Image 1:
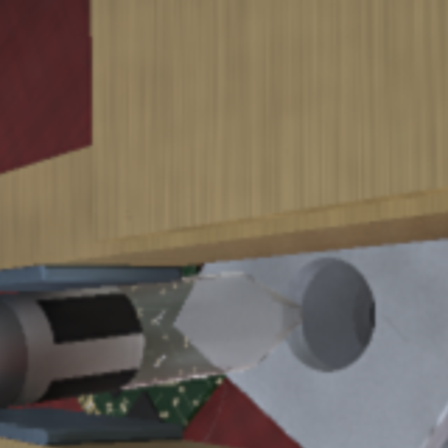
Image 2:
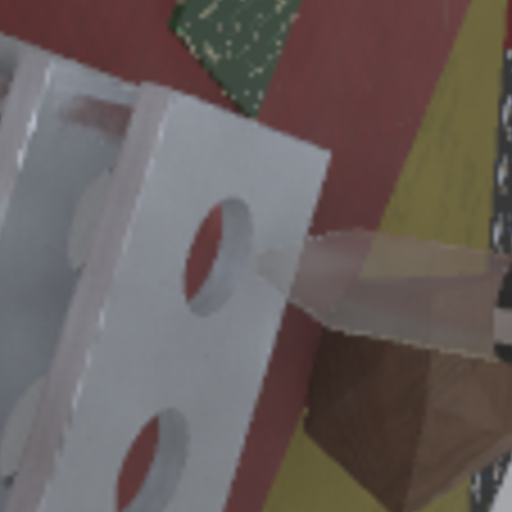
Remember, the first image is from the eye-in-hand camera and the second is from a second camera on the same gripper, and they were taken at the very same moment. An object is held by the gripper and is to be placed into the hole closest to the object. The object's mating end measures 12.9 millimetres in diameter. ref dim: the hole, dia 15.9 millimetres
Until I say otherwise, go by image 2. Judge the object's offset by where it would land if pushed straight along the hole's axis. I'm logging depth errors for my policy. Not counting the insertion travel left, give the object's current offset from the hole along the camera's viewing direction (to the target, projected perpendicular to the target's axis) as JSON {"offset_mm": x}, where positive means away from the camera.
{"offset_mm": 1.0}

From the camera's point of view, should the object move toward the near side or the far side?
Toward the near side.

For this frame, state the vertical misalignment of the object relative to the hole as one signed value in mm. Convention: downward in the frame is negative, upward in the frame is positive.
+0.6 mm

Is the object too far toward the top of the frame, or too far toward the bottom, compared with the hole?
Too far toward the top

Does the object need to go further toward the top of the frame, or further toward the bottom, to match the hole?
Further toward the bottom

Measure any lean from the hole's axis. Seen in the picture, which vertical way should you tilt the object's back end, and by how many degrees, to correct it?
Down, 5°

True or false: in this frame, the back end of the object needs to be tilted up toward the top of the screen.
False

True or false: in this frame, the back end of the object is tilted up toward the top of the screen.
True
